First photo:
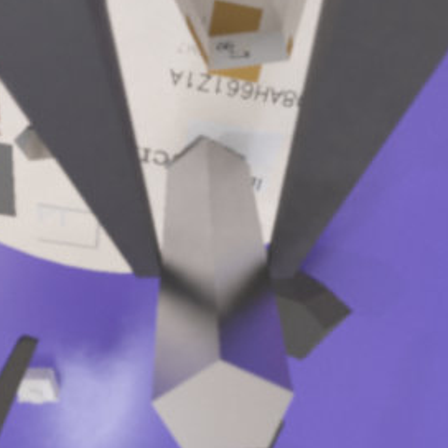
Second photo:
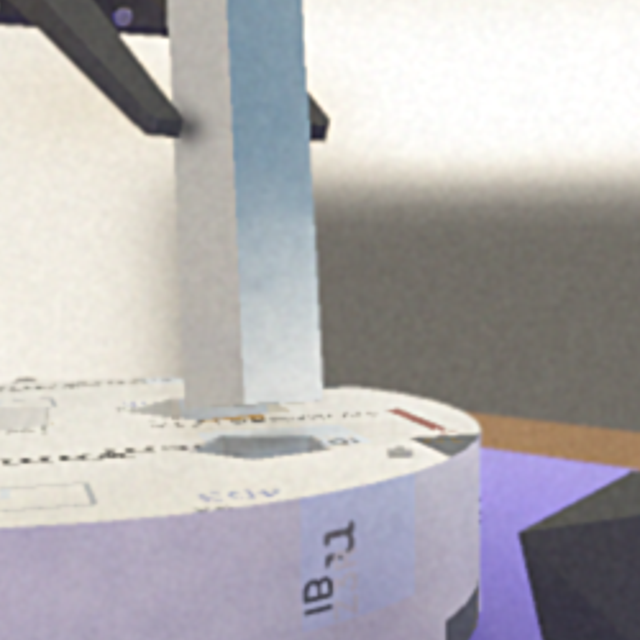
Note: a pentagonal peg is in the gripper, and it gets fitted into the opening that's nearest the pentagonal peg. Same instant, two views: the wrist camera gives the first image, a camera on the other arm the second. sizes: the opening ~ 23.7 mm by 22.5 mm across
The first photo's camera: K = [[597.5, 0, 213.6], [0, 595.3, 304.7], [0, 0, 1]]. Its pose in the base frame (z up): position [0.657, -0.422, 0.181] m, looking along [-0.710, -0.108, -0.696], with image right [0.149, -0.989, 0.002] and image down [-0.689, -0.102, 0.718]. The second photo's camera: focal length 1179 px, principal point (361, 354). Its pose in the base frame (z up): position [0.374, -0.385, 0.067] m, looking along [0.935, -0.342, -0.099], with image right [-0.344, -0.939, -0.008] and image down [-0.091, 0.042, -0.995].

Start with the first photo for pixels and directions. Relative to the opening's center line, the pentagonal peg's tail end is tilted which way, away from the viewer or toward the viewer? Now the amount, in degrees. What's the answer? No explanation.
Toward, 9°
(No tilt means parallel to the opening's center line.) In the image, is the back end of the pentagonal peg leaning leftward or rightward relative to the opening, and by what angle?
Rightward, 2°
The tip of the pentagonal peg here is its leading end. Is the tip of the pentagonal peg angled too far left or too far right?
Too far left
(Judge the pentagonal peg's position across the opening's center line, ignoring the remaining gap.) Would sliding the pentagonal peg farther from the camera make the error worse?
No
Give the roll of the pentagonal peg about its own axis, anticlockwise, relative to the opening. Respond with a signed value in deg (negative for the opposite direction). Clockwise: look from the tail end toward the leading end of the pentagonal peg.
-4
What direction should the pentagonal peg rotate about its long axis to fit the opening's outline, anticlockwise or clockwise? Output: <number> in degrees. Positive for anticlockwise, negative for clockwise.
4
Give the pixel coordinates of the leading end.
(208, 178)
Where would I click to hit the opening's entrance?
(207, 173)
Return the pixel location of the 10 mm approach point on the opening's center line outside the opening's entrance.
(206, 193)
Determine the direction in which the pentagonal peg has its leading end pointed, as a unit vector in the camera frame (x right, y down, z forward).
[-0.04, -0.61, 0.79]
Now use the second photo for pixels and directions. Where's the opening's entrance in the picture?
(260, 445)
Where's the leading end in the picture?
(257, 404)
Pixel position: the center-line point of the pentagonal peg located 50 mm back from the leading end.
(243, 107)
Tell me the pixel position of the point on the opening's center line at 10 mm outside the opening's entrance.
(259, 385)
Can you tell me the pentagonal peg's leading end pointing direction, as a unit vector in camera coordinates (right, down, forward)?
[0.05, 1.00, -0.05]
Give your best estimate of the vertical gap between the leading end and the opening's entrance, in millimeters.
6.5 mm
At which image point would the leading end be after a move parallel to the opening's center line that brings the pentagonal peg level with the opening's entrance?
(257, 443)
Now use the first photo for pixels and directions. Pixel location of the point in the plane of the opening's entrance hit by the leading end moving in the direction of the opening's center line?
(208, 166)
